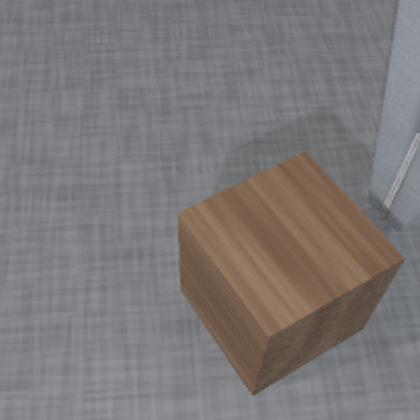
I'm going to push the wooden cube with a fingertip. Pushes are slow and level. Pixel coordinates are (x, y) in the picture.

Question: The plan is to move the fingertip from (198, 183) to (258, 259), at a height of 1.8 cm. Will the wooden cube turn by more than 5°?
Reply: No.
